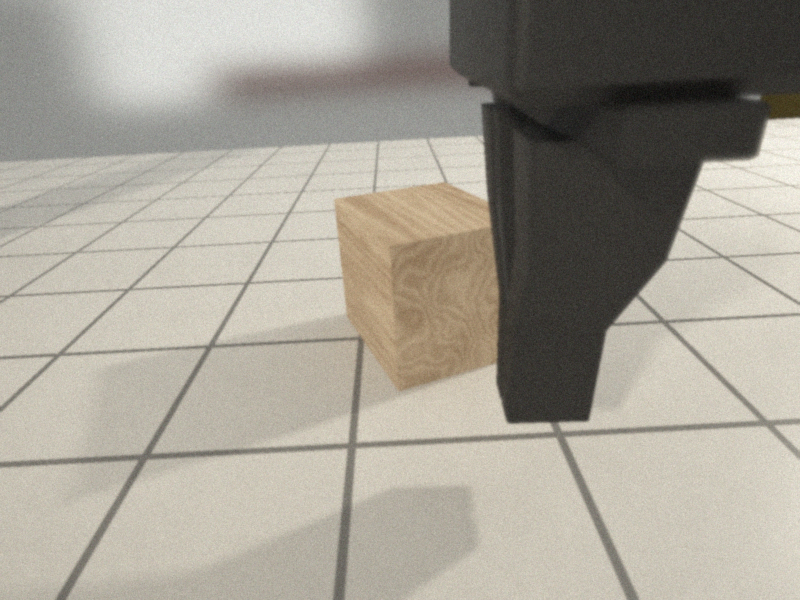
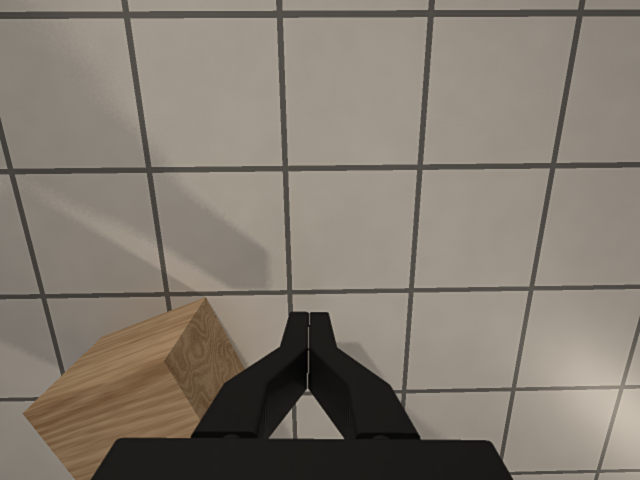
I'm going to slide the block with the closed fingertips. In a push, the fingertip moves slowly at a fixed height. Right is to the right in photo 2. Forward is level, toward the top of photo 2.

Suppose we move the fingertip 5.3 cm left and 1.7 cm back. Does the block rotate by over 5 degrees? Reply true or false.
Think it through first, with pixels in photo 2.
The push goes from (308, 331) to (190, 367).
In photo 2, it goes mostly left.
The center of mass is at (154, 389). Projected to the push's height, it's at (159, 381).
The push's line passes through the center of mass.
Pushing left, through the center of mass, slides it with almost no turn.
Answer: false

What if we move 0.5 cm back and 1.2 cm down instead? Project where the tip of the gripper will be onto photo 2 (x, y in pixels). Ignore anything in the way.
(309, 327)

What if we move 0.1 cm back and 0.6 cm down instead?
(309, 326)
